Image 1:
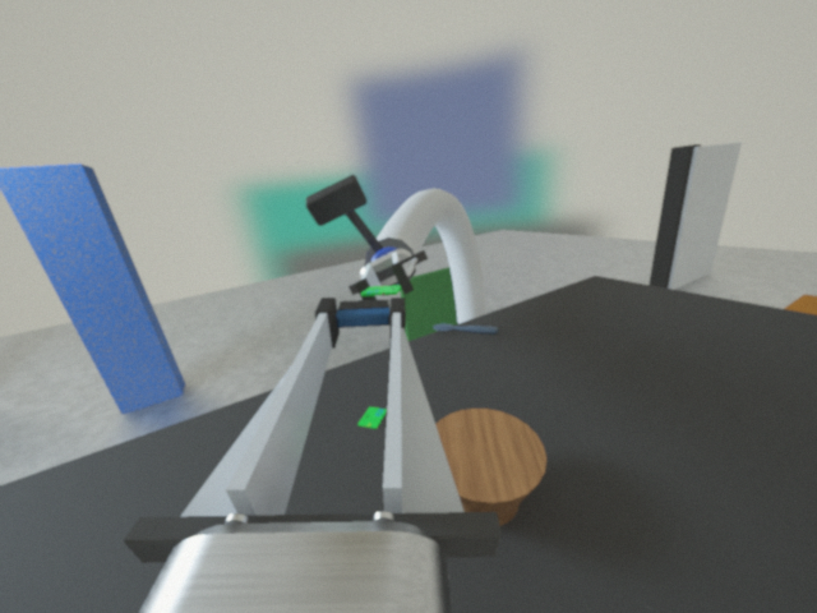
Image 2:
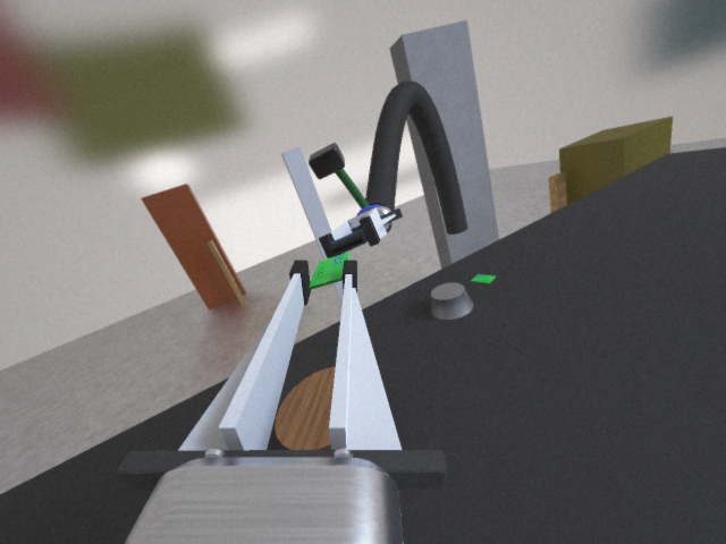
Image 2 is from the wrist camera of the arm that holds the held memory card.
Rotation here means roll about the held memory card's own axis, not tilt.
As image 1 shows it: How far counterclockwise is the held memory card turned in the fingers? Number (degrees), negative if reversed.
-23

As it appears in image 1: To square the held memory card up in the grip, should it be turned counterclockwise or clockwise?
counterclockwise
